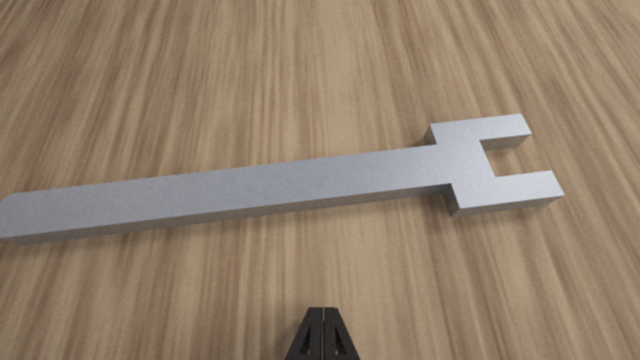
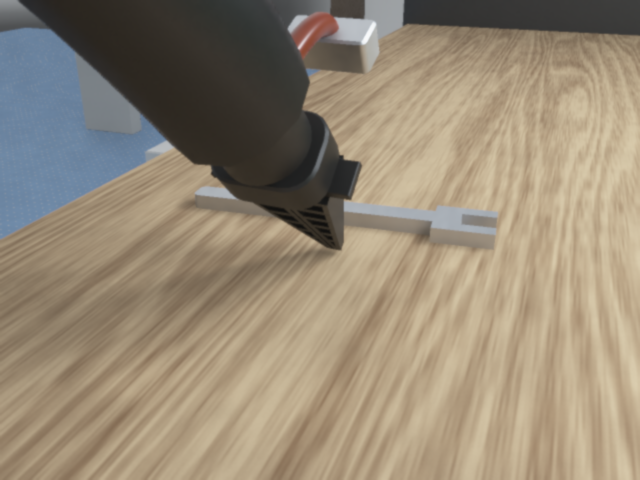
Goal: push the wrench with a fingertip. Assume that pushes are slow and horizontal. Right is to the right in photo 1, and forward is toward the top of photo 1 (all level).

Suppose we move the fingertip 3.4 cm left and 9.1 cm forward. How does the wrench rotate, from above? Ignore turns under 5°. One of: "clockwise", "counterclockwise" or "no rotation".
clockwise

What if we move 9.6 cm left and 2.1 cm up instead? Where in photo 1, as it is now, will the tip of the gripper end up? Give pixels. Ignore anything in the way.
(29, 311)

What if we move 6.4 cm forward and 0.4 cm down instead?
(322, 173)

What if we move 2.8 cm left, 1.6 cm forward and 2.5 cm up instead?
(240, 259)

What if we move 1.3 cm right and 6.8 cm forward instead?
(349, 161)
